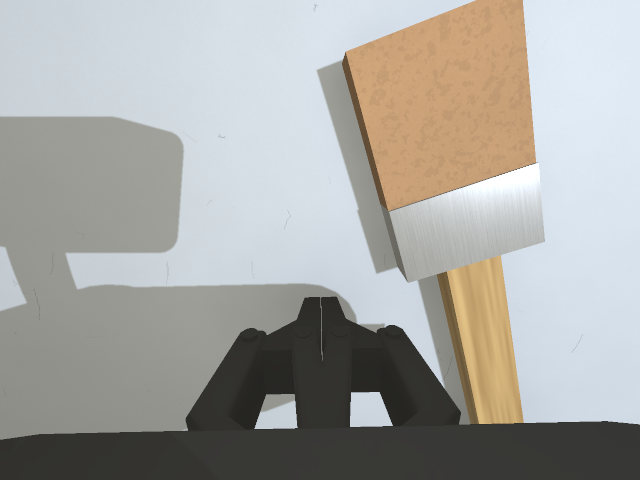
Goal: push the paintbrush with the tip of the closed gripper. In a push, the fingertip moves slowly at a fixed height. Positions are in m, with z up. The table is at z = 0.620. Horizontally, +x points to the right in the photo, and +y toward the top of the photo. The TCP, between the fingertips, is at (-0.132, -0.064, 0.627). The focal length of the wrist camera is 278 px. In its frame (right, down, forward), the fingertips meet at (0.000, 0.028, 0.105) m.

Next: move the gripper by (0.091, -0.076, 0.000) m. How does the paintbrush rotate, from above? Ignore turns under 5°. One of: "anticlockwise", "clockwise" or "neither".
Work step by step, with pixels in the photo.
The push goes from (321, 315) to (514, 452).
In the photo, it goes mostly right.
The center of mass is at (466, 263).
The push's line passes below the center of mass.
Pushing right, below the center of mass, turns it counterclockwise.
Answer: anticlockwise
